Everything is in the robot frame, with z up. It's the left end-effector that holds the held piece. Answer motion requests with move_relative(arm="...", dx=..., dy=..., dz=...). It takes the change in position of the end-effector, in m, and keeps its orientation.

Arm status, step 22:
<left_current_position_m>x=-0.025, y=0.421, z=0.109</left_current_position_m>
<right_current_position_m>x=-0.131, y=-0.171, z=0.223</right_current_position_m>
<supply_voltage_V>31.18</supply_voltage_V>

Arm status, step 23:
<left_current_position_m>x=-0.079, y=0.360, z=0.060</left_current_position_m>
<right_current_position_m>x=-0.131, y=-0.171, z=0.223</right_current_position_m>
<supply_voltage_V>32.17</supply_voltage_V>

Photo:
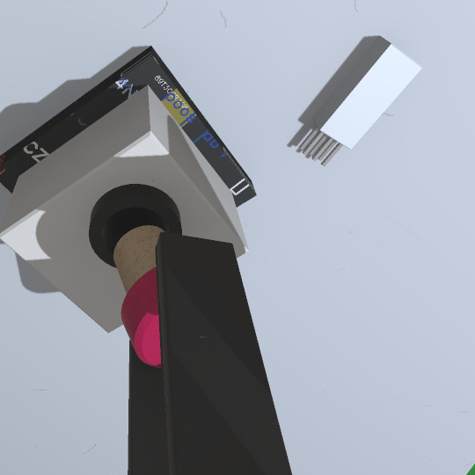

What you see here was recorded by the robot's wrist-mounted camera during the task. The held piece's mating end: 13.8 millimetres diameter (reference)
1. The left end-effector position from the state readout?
x=-0.079, y=0.360, z=0.060
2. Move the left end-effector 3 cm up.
move_relative(arm="left", dx=0.000, dy=0.000, dz=0.030)
